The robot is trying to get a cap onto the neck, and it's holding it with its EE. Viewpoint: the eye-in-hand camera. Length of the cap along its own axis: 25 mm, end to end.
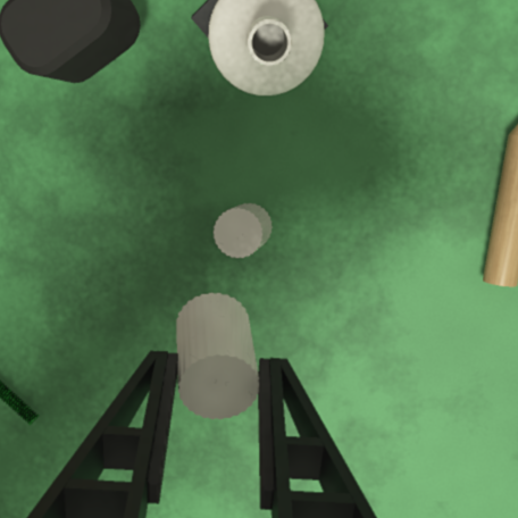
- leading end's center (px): (212, 324)
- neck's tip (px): (269, 42)
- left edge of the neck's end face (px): (247, 42)
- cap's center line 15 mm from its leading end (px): (216, 361)
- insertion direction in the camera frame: [0.00, -0.40, 0.92]
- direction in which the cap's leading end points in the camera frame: [-0.09, -0.54, 0.83]
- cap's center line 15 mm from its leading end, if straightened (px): (210, 351)

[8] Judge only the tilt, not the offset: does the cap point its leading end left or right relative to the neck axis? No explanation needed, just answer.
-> left

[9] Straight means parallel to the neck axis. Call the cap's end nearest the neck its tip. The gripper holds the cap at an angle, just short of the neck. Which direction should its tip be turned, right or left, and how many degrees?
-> Right, 5 degrees

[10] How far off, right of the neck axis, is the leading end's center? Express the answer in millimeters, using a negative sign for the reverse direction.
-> -13

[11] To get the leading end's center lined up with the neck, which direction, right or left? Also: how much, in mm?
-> 13 mm right

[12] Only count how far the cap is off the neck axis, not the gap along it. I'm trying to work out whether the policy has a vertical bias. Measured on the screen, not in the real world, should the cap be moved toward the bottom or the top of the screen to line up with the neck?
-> Top

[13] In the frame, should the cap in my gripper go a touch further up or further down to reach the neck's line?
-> up

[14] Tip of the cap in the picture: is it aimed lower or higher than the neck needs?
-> higher

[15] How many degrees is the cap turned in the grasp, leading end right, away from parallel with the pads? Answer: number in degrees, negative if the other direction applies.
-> -6
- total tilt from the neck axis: 11 degrees
